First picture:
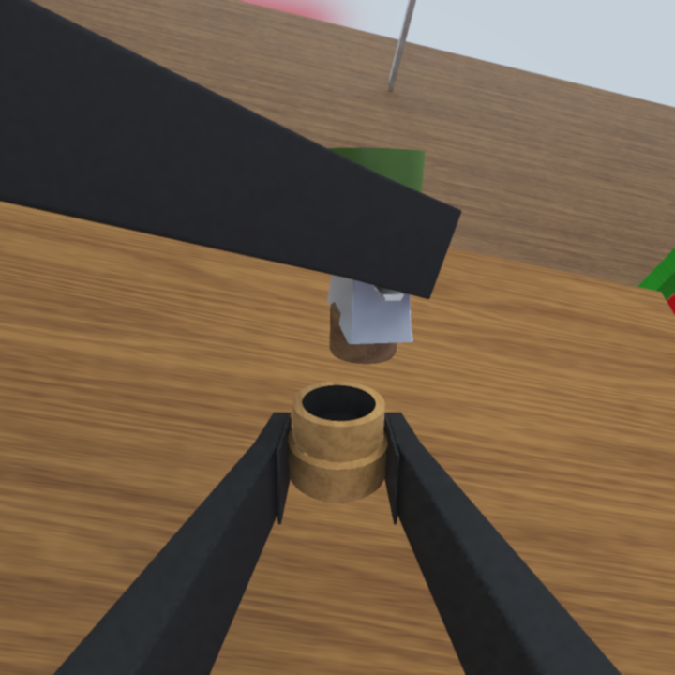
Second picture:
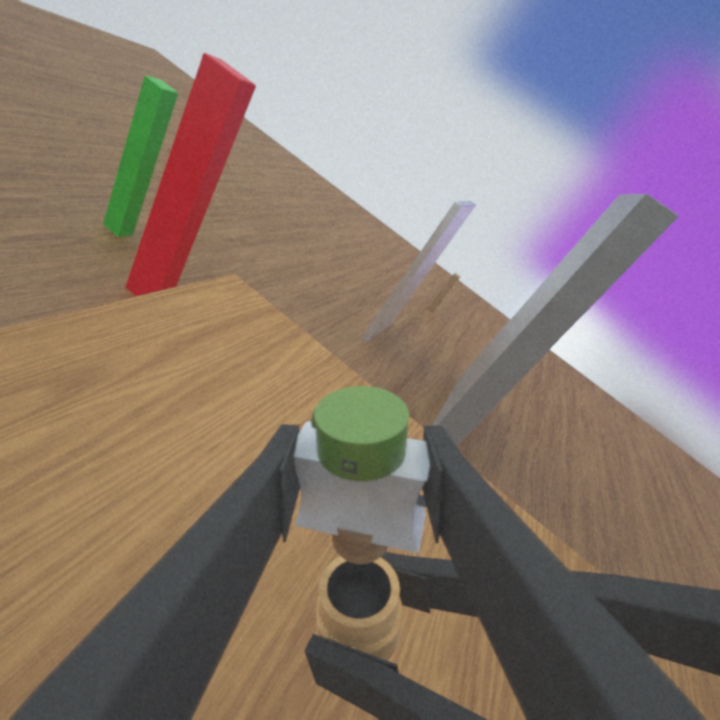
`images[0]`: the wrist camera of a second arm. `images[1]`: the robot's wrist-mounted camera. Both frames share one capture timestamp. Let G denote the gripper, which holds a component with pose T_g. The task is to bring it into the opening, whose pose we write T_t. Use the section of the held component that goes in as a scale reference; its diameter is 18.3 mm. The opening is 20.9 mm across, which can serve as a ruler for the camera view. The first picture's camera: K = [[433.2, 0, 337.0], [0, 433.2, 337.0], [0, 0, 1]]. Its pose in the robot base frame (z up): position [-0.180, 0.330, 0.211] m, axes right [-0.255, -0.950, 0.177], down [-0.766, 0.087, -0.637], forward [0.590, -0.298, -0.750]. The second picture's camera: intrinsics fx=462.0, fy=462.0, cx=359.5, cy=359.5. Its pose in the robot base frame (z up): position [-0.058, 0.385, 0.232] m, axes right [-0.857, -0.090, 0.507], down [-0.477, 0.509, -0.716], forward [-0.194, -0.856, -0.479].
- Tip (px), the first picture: [362, 351]
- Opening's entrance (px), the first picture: [338, 401]
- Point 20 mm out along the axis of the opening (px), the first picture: [340, 335]
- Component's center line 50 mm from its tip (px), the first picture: [372, 154]
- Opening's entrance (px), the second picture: [359, 586]
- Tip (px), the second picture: [360, 539]
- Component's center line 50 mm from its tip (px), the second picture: [361, 414]
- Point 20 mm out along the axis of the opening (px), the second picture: [359, 546]
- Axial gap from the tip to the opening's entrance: 14.7 mm
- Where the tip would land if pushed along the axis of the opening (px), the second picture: [360, 568]
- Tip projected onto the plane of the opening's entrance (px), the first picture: [360, 398]
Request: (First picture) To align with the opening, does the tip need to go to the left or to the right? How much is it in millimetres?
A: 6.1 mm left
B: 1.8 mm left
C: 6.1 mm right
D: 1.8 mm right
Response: A
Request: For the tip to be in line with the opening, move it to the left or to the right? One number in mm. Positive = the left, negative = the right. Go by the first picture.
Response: 6.1
